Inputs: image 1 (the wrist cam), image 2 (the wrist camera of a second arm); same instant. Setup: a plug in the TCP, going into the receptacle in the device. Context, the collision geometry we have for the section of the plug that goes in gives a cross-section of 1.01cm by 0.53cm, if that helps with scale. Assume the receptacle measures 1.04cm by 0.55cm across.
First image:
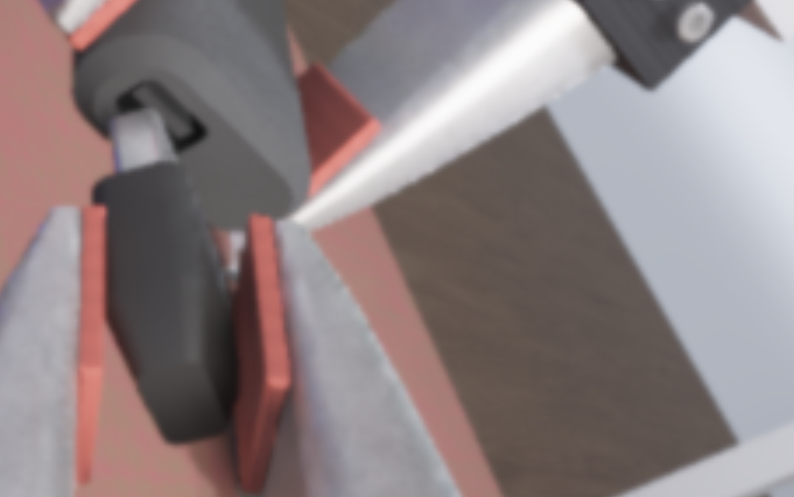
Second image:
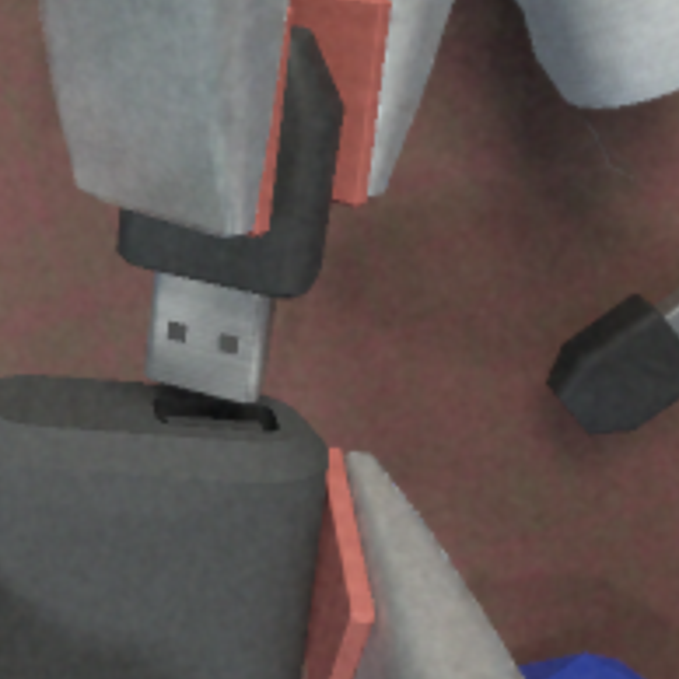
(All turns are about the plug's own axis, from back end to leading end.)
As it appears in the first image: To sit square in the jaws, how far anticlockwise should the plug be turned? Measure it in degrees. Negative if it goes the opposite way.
-22
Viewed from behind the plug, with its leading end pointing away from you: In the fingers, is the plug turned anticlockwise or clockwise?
Anticlockwise
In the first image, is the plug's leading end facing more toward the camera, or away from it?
Away
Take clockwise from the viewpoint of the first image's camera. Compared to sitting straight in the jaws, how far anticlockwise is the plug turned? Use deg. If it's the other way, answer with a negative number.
22
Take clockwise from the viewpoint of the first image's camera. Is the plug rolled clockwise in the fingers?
No
